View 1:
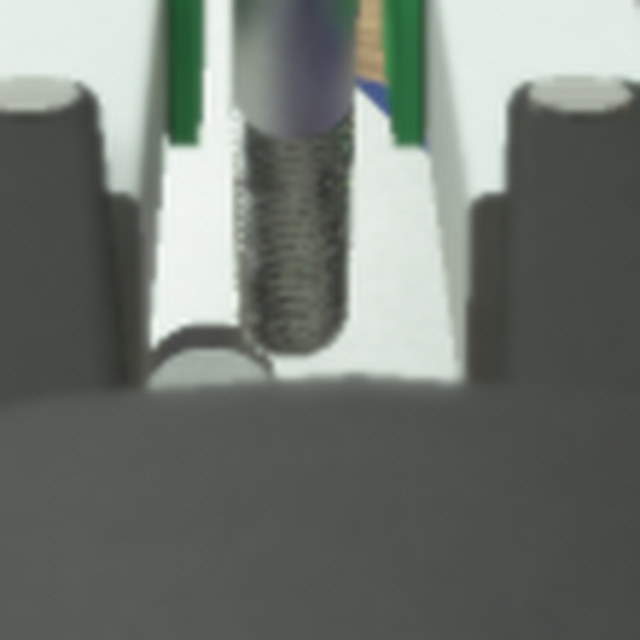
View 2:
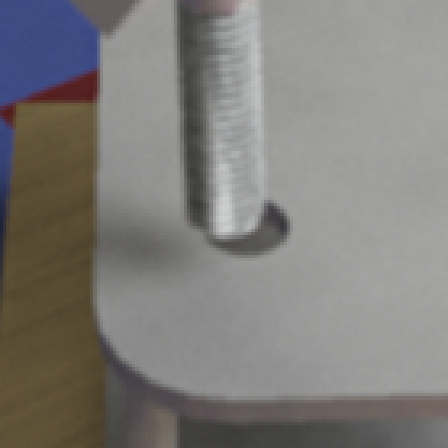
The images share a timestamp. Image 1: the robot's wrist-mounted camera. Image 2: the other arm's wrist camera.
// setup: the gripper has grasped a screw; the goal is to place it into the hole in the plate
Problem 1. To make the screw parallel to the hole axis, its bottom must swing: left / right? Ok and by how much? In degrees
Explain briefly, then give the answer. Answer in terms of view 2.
Bottom at (223, 213)
20 mm back along its center line: (219, 50)
If it were straight, that would be at (226, 52)
The difference has a component of 7.0 px left
At about 10.85 px/mm, that's 7.0 / 10.85 = 0.6 mm
Its back end leans asin(0.6 / 20) = 2° that way, so its bottom points right
Answer: 2° left
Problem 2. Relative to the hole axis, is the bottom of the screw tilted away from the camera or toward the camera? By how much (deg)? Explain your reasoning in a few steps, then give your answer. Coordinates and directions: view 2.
If it were straight, the screw would be seen about 48° from end-on
It's seen about 49° from end-on
Its back end leans 49 - 48 = 1° away from the camera, so its bottom points toward the camera
Answer: 1° toward
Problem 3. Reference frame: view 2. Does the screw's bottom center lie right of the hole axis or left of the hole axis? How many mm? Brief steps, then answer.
Bottom at (223, 213), hole at (245, 225)
Gap along the axis ≈ 6.5 mm
Pushed straight in, it lands at (222, 260)
Its miss has a component of 21.7 px left
Scale that way ≈ 9.65 px/mm
Offset = 21.7 / 9.65 = 2.2 mm
Answer: 2.2 mm left
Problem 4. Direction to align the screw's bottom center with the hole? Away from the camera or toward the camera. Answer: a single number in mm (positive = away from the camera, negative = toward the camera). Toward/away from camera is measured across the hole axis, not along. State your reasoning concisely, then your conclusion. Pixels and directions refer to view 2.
View 2: bottom at (223, 213), hole at (245, 225)
View 1: bottom at (291, 311), hole at (208, 378)
Let g be the gap along the axis, d the offset away from view 2's camera, and s the offset to the right in view 2
s ≈ -2.3 mm
In view 2 it looks 1.1 mm out along the axis: 0.74 g + 0.68 d + 0.01 s = 1.1
In view 1 it looks 4.3 mm out along the axis: 0.53 g - 0.45 d + 0.71 s = 4.3
Solving: g = 6.5 mm, d = -5.5 mm
Answer: 5.5
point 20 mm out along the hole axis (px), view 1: (203, 211)
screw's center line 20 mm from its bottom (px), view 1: (292, 147)
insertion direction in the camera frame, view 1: [0.00, 0.64, 0.77]
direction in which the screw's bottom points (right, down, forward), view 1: [0.00, 0.61, 0.79]
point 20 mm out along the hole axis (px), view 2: (249, 73)
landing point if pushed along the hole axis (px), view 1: (290, 363)
